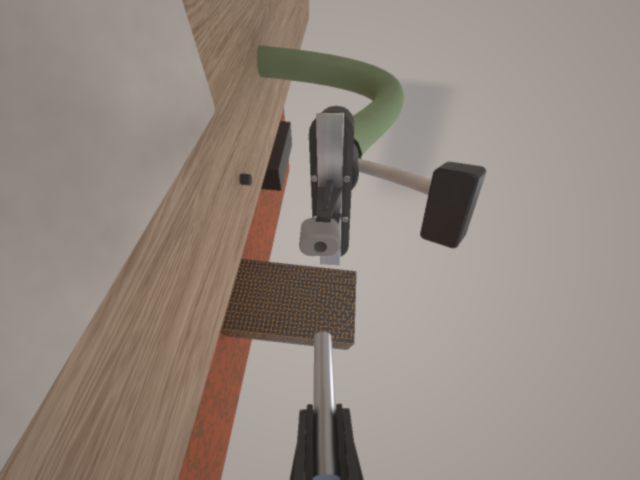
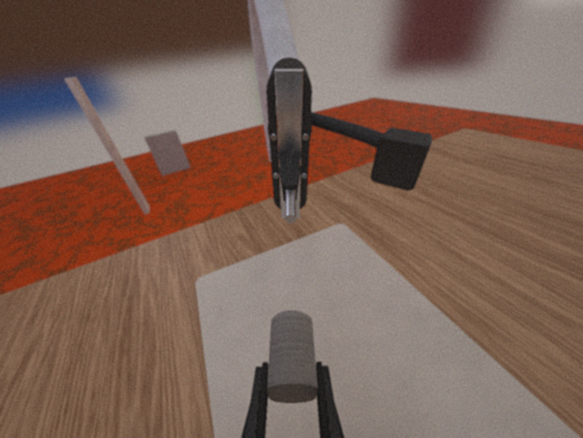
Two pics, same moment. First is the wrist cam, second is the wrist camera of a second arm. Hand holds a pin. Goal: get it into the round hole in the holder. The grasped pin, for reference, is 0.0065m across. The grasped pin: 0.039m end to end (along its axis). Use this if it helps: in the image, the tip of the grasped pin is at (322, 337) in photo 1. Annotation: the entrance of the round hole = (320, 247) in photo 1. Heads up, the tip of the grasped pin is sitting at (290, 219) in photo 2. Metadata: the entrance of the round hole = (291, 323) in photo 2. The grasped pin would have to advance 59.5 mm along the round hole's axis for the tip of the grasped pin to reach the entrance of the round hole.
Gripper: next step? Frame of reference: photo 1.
It's lined up and straight, so guide it straight in.
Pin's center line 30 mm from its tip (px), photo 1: (325, 433)
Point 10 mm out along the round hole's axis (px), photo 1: (320, 257)
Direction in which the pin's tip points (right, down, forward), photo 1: [-0.01, -0.54, 0.84]
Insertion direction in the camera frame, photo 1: [-0.01, -0.54, 0.84]
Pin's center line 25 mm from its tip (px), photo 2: (290, 193)
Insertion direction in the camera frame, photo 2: [0.01, 0.66, -0.75]
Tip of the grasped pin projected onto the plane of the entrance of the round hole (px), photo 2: (291, 323)
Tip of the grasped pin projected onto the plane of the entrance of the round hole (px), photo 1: (320, 247)
